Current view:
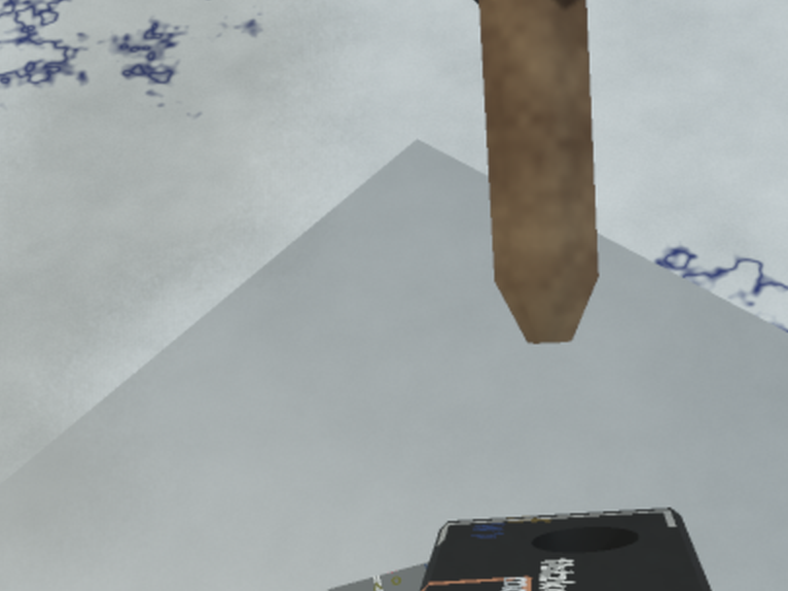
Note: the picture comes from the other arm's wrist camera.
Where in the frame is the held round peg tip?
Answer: [549, 341]

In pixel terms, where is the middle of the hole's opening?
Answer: [585, 539]

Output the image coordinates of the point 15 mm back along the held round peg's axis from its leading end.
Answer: [541, 170]

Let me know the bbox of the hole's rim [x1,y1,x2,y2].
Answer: [531, 527, 639, 552]

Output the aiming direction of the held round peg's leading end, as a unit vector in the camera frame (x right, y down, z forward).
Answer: [0.05, 0.98, 0.17]

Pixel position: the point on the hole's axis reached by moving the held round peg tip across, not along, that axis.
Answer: [573, 338]

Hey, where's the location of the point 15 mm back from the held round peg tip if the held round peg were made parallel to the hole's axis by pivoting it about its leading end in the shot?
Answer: [539, 170]

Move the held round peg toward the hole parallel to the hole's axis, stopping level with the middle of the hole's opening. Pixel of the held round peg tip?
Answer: [562, 544]

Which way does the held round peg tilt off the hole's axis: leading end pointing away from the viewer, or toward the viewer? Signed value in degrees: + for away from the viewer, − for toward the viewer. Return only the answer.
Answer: -2.1

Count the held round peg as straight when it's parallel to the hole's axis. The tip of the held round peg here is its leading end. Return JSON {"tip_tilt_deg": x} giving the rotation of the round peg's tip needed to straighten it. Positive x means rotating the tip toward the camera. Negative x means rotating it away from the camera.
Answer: {"tip_tilt_deg": -2.1}

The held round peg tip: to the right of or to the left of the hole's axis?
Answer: Left

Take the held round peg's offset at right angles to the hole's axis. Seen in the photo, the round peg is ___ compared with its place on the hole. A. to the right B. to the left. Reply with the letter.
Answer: B

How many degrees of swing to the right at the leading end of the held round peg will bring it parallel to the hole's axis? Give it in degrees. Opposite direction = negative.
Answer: 0.6
